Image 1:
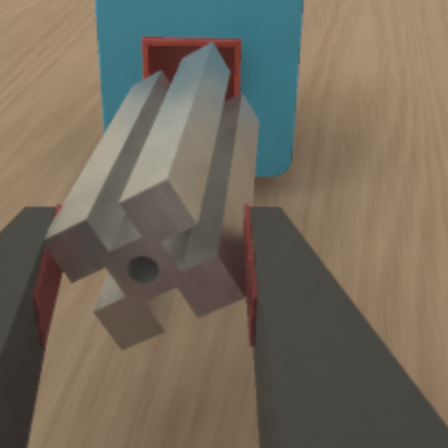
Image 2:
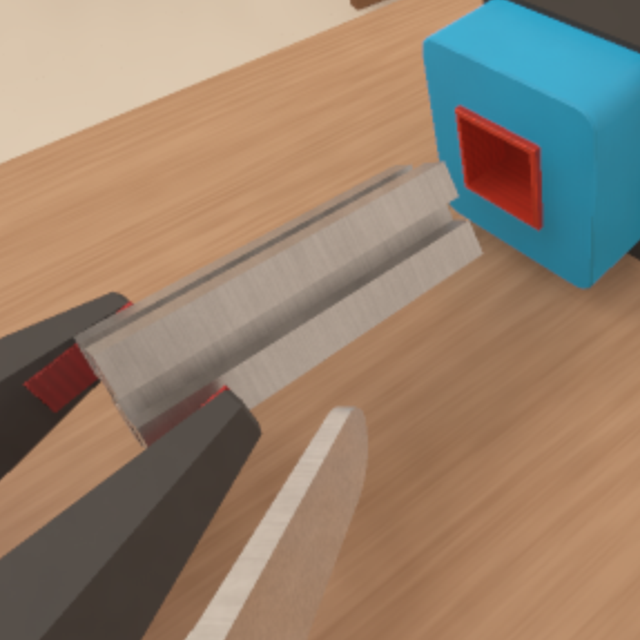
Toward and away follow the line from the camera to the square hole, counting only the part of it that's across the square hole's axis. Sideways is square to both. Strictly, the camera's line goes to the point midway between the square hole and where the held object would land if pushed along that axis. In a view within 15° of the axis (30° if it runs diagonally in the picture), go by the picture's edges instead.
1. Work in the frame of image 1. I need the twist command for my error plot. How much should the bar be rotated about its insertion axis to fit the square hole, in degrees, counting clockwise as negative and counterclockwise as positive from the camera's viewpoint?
-31°
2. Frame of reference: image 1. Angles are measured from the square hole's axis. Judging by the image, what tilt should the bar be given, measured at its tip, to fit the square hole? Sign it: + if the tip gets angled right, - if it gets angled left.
-4°
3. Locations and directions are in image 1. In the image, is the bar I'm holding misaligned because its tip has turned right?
Yes
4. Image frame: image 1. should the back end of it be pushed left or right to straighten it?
right
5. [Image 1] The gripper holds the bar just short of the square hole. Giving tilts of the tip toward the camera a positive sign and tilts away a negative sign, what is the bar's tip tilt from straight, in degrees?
-4°
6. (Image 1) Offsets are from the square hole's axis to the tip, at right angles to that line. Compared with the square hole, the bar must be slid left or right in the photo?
Left
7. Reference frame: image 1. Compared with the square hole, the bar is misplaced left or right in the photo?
Right
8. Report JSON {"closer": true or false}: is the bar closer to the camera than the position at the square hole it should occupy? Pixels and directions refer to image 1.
{"closer": true}
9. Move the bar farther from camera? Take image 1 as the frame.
Yes
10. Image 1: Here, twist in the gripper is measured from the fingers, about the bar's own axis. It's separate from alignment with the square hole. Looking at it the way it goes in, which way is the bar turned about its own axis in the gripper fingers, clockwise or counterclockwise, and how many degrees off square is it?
31° counterclockwise
